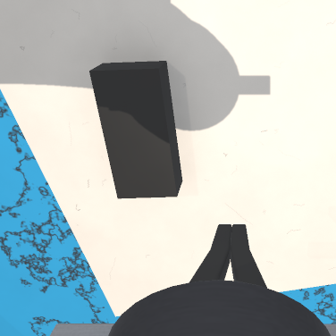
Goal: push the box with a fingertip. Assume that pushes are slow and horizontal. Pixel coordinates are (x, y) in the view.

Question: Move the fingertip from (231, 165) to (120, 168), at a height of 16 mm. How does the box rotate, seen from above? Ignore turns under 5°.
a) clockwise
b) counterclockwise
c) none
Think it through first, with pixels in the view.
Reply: In the view, it goes mostly left.
The center of mass is at (141, 132).
The push's line passes below the center of mass.
Pushing left, below the center of mass, turns it clockwise.
Answer: a
